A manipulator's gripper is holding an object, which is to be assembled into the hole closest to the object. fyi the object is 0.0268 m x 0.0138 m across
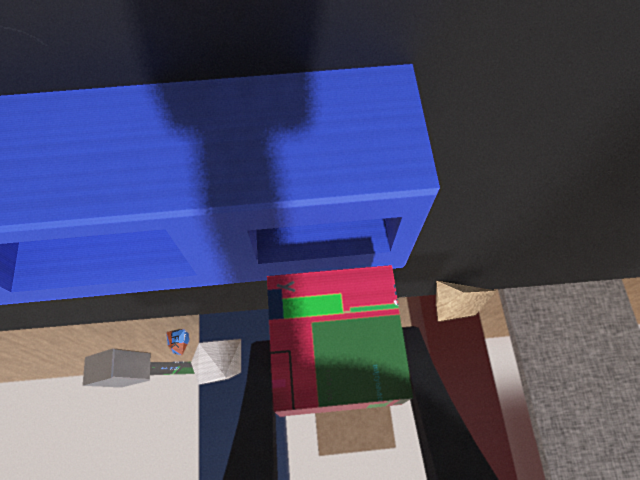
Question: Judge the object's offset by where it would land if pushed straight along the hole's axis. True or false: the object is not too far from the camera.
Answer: False

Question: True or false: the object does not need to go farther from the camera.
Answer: True
